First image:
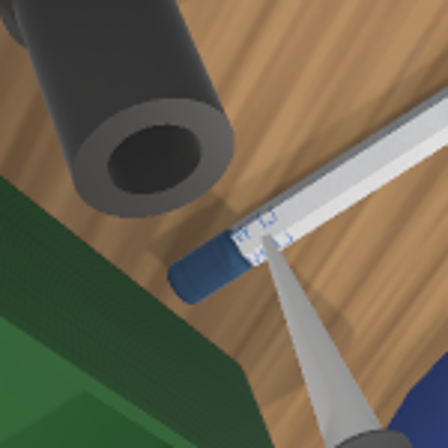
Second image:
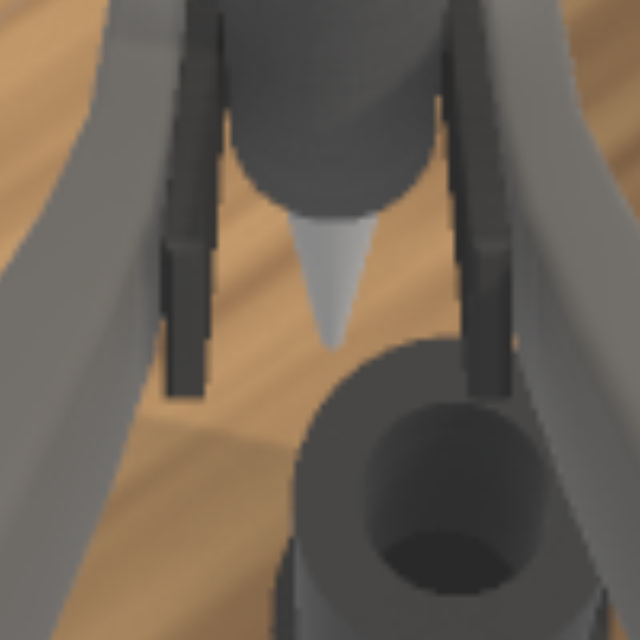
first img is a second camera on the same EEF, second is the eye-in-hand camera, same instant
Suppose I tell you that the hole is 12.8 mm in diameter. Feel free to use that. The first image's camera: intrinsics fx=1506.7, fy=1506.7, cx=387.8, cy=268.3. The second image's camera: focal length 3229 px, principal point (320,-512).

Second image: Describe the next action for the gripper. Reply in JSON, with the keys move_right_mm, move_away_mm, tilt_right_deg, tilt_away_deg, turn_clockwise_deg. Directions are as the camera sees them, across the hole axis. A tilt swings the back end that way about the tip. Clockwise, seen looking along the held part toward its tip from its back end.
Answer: {"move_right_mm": 8.6, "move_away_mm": -5.3, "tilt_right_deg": 0, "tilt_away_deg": -2, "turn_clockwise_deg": 0}
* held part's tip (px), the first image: (266,237)
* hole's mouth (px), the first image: (155,160)
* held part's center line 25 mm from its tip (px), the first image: (335,395)
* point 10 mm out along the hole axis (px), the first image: (176,215)
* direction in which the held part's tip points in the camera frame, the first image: [-0.37, -0.76, 0.54]
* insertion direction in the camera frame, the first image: [-0.36, -0.74, 0.56]
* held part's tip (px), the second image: (331,337)
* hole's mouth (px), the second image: (455,497)
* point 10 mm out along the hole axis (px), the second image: (460,455)
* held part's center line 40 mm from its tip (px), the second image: (333,79)
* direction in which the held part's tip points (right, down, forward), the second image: [0.00, 0.56, 0.83]
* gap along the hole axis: 16 mm
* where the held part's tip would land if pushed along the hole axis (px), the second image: (331,410)
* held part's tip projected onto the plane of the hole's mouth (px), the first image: (228,150)
